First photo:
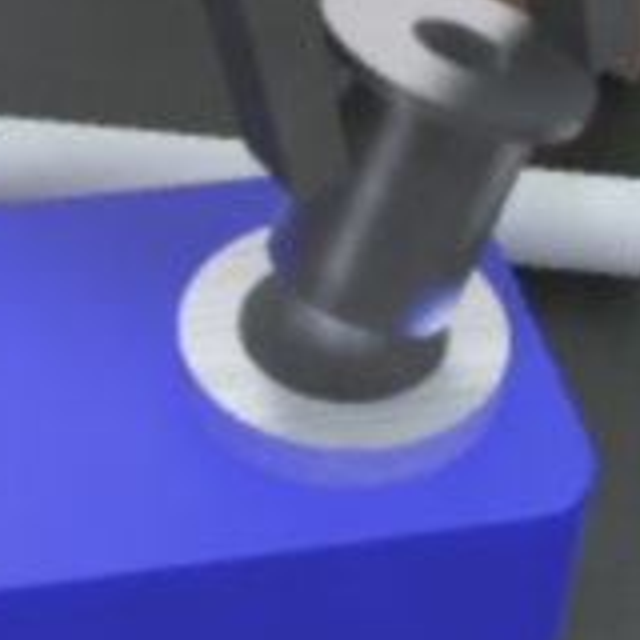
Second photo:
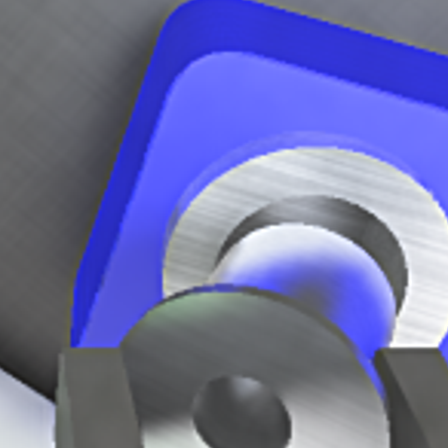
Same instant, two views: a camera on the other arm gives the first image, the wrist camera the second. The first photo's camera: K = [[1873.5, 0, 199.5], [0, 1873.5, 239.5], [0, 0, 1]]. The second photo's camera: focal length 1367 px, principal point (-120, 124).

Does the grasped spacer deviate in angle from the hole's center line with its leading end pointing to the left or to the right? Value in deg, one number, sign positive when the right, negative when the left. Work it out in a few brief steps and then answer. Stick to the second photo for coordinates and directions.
Leading end at (301, 307)
20 mm back along its center line: (260, 384)
If it were straight, that would be at (325, 393)
The difference has a component of 60.5 px to the left
At about 9.87 px/mm, that's 60.5 / 9.87 = 6.1 mm
Its rear end leans asin(6.1 / 20) = 18° that way, so its leading end points to the right
=> 18
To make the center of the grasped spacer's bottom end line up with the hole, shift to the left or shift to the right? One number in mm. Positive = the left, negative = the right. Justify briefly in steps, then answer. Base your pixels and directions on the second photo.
Leading end at (301, 307), hole at (309, 281)
Gap along the axis ≈ 7.0 mm
Pushed straight in, it lands at (294, 281)
Its miss has a component of 14.0 px to the left
Scale that way ≈ 8.5 px/mm
Offset = 14.0 / 8.5 = 1.6 mm
=> -1.6
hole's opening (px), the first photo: (343, 325)
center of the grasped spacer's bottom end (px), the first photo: (361, 272)
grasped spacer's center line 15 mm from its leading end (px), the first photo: (412, 154)
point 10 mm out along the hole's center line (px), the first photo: (349, 256)
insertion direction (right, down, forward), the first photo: [-0.01, 0.75, 0.67]
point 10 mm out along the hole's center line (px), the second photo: (320, 318)
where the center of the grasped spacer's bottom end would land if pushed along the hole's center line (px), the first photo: (356, 320)
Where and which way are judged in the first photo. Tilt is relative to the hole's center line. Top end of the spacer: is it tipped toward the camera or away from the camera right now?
away
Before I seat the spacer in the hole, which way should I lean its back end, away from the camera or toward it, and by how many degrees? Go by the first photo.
Toward the camera, by 11 degrees.
